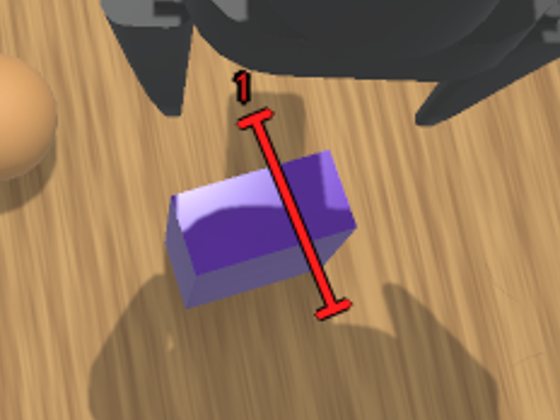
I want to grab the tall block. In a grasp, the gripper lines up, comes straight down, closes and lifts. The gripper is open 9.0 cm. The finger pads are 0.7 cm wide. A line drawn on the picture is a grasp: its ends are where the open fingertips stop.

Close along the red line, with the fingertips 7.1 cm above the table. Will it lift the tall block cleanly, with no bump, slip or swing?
Yes.
